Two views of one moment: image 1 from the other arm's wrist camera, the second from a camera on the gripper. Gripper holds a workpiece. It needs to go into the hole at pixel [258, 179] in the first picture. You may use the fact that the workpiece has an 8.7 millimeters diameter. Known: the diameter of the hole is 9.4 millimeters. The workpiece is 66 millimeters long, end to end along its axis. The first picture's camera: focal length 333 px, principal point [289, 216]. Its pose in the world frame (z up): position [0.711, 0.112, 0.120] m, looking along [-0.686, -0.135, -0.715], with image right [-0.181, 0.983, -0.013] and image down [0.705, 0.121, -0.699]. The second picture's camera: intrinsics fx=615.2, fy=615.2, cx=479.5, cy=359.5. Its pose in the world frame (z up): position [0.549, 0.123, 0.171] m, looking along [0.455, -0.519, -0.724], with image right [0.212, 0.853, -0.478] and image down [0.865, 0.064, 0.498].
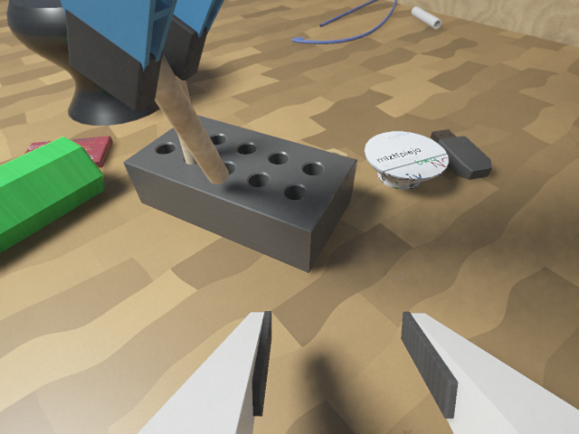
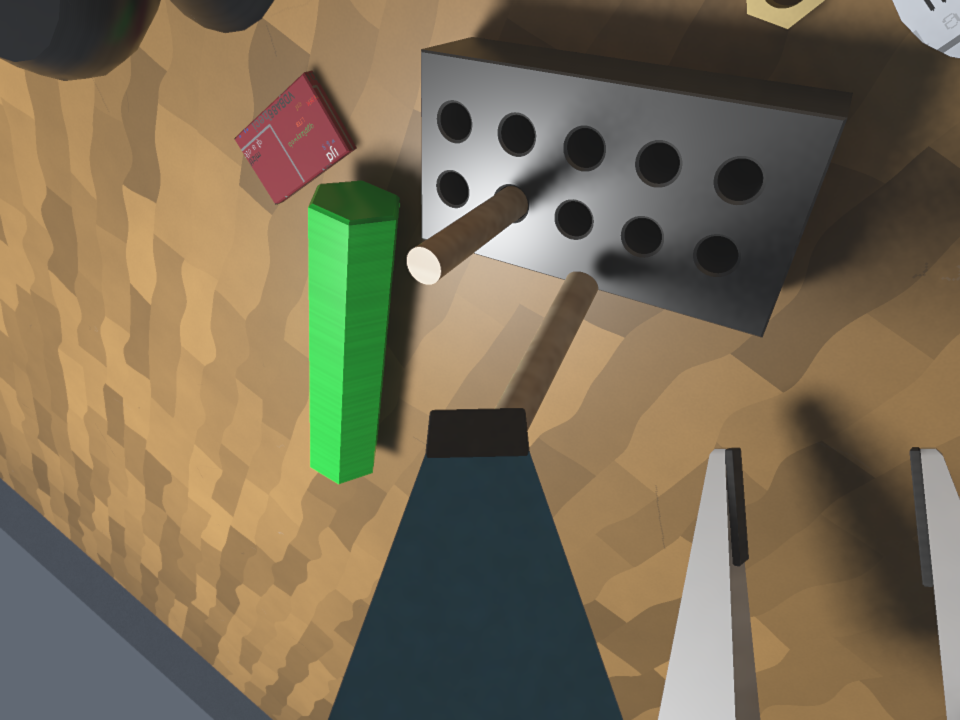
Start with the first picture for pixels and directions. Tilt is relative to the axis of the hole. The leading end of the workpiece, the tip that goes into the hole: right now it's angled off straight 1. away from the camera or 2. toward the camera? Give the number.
1

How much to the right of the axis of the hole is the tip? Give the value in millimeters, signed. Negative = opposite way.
-16.6

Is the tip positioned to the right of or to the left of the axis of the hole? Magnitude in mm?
16.6 mm left

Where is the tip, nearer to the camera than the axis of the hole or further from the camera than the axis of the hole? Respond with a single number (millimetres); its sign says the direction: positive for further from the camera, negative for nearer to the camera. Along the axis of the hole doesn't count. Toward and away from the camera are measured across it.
-3.2

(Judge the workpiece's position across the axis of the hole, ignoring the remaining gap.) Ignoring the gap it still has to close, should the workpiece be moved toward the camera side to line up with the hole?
No

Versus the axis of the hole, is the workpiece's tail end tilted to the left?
Yes

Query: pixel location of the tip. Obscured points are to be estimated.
[218, 175]

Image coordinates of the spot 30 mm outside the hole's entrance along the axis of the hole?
[252, 117]

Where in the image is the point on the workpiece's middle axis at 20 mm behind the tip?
[200, 145]

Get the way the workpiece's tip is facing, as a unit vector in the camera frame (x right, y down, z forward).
[0.15, 0.43, 0.89]

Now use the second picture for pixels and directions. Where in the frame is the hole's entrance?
[642, 237]

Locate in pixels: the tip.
[582, 284]

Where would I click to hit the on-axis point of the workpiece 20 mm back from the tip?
[552, 341]

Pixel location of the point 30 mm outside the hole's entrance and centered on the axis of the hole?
[601, 287]

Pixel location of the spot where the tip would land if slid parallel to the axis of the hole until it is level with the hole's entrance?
[592, 272]

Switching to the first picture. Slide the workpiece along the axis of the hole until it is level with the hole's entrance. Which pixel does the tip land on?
[221, 189]
